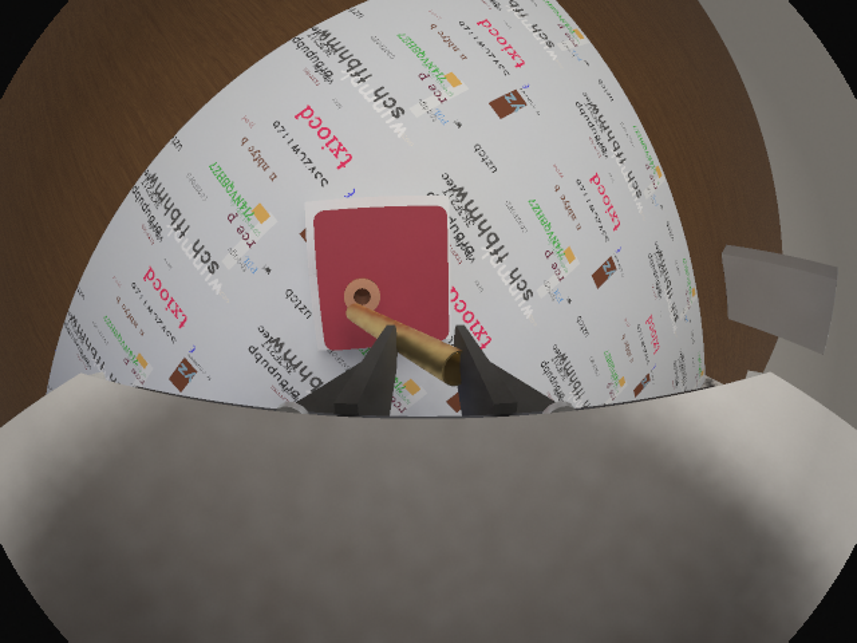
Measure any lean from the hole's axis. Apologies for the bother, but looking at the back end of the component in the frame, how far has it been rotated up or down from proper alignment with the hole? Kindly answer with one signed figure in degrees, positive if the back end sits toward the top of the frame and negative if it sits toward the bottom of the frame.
+3°
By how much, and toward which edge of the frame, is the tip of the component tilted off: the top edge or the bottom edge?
3° toward the bottom edge
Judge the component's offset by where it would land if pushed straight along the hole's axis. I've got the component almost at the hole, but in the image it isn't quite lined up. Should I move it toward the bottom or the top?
top
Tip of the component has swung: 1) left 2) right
1
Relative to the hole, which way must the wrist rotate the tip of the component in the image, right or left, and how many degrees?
Right, 18 degrees
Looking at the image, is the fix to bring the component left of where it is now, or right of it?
The fix is to bring it right.
